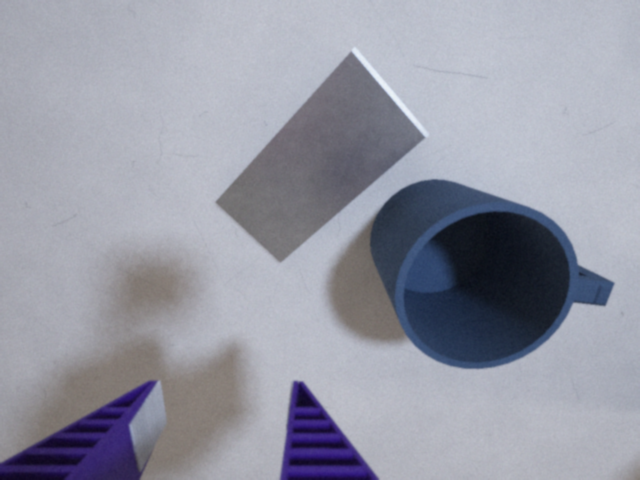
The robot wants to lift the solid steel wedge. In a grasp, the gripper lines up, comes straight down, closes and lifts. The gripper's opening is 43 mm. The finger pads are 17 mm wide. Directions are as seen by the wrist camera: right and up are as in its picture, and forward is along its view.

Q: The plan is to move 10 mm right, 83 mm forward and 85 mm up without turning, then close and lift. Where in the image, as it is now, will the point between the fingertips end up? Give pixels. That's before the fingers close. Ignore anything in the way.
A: (284, 186)

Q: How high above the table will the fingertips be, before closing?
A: 7 mm

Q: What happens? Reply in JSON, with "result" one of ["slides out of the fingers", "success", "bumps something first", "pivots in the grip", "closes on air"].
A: {"result": "bumps something first"}

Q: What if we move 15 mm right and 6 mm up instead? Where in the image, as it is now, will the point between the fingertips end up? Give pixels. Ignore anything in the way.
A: (273, 383)

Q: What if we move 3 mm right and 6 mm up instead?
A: (237, 383)

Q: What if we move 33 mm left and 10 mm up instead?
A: (128, 373)

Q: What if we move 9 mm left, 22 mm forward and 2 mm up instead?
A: (219, 372)

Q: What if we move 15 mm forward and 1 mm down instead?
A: (238, 387)

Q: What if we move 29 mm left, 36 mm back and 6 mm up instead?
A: (63, 448)

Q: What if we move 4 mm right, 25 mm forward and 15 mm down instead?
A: (252, 409)

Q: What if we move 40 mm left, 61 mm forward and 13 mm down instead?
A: (181, 371)
